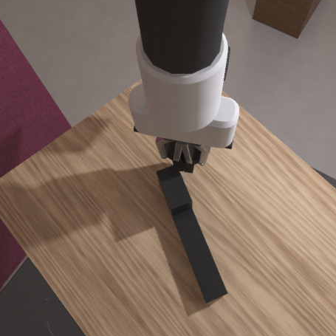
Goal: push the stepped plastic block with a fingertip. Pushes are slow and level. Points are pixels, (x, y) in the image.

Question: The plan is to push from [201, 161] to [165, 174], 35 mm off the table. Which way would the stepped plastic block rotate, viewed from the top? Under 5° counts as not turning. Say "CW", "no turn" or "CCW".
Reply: CCW
